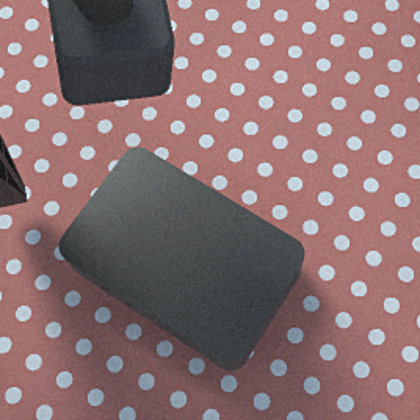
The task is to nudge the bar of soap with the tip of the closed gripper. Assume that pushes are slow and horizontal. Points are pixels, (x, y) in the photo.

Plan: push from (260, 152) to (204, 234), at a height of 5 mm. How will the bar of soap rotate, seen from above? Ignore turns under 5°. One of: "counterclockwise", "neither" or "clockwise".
neither
